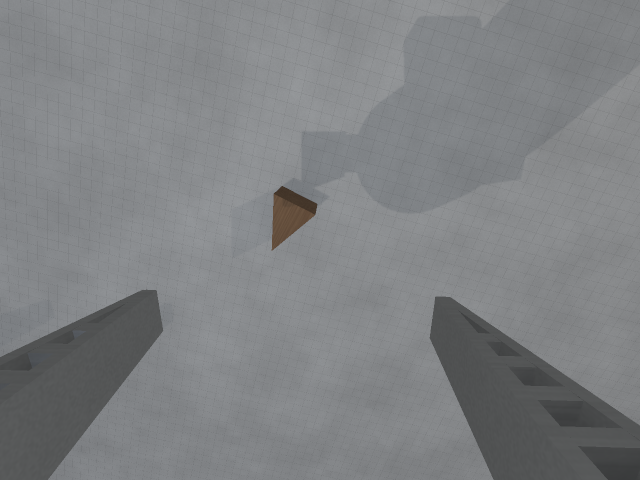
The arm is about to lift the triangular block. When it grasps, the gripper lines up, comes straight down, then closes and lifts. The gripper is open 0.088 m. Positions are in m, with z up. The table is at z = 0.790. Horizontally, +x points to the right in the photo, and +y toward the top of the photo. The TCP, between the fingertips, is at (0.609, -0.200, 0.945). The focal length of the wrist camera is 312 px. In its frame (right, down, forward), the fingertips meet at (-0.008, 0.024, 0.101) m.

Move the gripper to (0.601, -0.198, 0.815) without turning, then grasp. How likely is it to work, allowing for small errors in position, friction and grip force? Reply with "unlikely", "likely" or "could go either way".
likely
